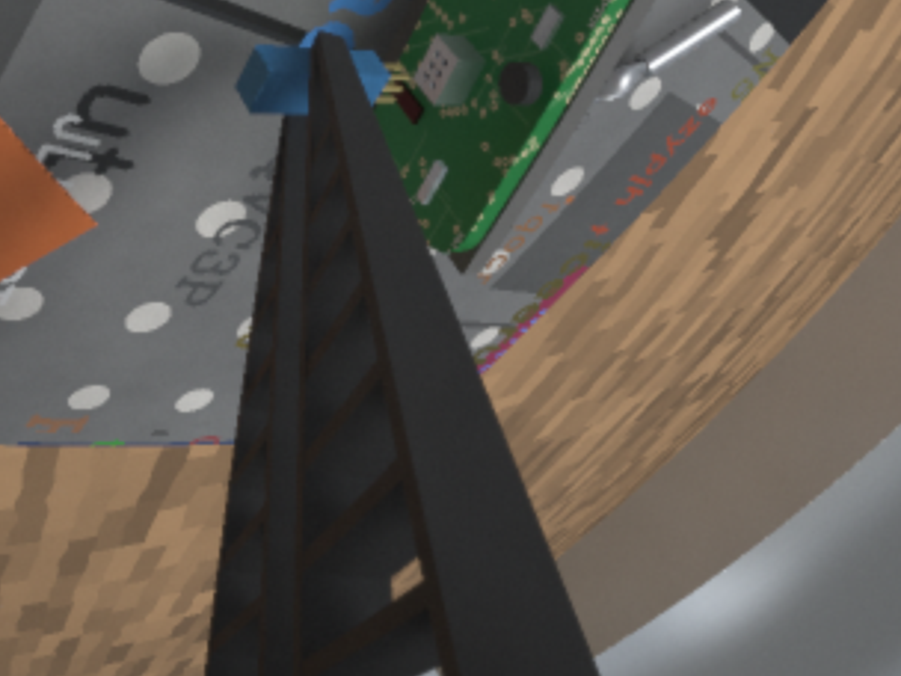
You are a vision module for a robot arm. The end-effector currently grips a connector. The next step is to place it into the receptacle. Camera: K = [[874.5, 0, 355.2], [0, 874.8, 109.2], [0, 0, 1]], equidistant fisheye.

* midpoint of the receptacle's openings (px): (435, 69)
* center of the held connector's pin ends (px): (397, 83)
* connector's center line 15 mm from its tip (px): (328, 81)
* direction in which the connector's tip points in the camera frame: [0.76, 0.00, 0.65]
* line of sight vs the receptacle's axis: 50°
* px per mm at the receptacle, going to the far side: 3.6
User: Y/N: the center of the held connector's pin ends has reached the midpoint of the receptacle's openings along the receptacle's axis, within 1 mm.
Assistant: no
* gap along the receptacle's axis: 9.9 mm
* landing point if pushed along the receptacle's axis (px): (441, 84)
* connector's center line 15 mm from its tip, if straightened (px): (323, 81)
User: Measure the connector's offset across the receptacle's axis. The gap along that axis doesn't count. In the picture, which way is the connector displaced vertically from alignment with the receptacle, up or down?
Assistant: Down
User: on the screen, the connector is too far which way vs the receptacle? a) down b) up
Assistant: a
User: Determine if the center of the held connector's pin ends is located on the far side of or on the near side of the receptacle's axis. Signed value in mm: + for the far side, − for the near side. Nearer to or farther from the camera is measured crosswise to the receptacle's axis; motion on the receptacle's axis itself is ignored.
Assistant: -1.8
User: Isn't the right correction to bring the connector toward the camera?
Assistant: No
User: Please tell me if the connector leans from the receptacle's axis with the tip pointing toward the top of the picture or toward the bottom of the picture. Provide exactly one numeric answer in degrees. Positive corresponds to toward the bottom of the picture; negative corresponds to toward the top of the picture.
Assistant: 0
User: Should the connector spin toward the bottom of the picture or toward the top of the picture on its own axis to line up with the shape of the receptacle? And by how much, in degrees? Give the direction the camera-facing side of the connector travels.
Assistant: Can't tell exactly from this view: probably between 23° up and 10° down. A closer look or another angle would help.
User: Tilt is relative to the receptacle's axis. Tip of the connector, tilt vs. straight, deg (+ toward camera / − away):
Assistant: -5°
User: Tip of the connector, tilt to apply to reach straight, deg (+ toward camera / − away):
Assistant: 5°
